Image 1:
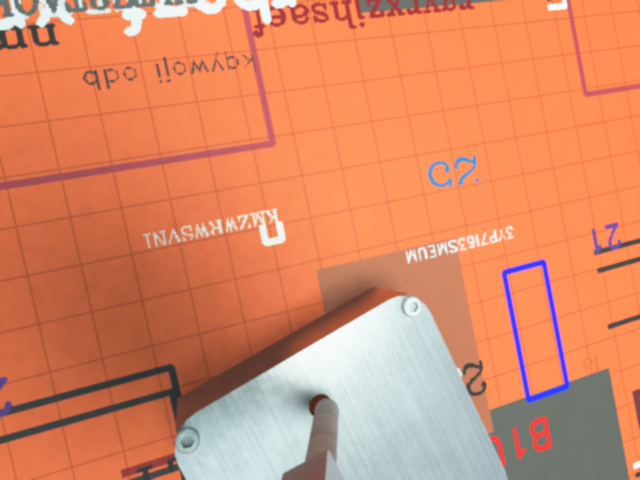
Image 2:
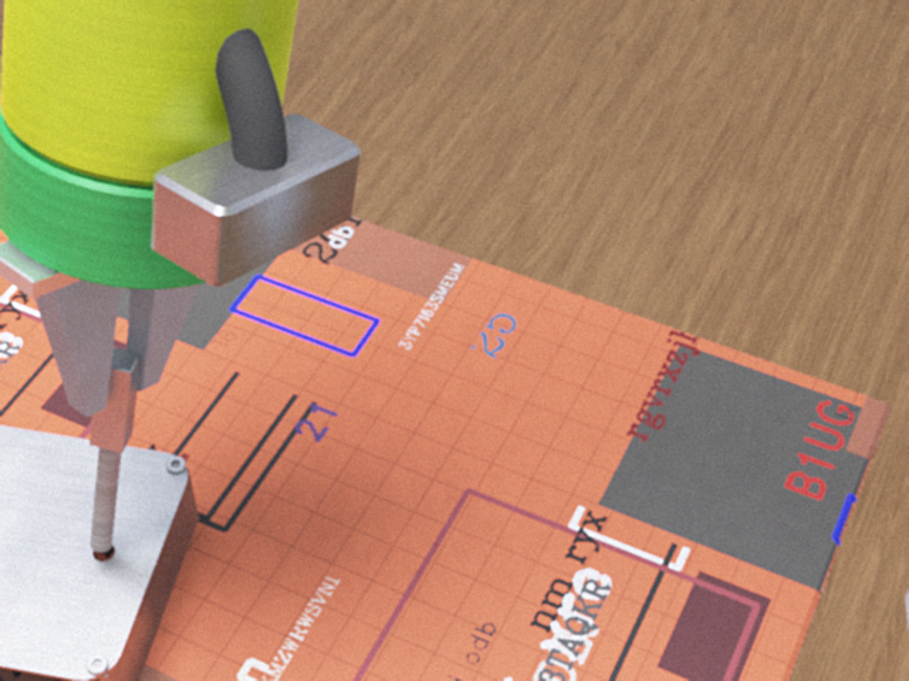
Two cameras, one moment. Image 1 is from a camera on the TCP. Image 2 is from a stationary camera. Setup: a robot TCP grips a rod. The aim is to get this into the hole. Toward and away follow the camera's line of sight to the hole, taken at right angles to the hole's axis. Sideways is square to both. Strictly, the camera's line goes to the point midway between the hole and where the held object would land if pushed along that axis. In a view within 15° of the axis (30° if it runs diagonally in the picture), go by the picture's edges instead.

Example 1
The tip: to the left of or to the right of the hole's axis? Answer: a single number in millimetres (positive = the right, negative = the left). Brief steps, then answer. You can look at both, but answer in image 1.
Tip at [326, 410], hole at [320, 406]
Gap along the axis ≈ 5.4 mm
Pushed straight in, it lands at [321, 404]
Its miss has a component of 1.4 px to the right
Scale that way ≈ 3.1 px/mm
Offset = 1.4 / 3.1 = 0.5 mm
So: 0.5
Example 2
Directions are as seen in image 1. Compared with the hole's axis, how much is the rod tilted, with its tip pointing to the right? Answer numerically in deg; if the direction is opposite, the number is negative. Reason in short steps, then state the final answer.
Tip at [326, 410]
30 mm back along its center line: [321, 453]
If it were straight, that would be at [362, 451]
The difference has a component of 38.5 px to the left
At about 4.0 px/mm, that's 38.5 / 4.0 = 9.6 mm
Its rear end leans asin(9.6 / 30) = 19° that way, so its tip points to the right
So: 19
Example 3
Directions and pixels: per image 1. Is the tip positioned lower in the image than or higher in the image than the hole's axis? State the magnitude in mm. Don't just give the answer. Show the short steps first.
Tip at [326, 410], hole at [320, 406]
Gap along the axis ≈ 5.4 mm
Pushed straight in, it lands at [321, 404]
Its miss has a component of 1.2 px toward the top of the picture
Scale that way ≈ 3.23 px/mm
Offset = 1.2 / 3.23 = 0.4 mm
So: 0.4 mm higher
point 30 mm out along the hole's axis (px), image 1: [352, 443]
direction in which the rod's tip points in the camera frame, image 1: [0.06, 0.01, 1.00]
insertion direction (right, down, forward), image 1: [-0.27, 0.02, 0.96]
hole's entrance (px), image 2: [103, 552]
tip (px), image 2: [100, 544]
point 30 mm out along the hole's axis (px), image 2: [88, 500]
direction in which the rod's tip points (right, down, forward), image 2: [-0.20, 0.82, 0.54]
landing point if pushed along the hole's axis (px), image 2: [103, 553]
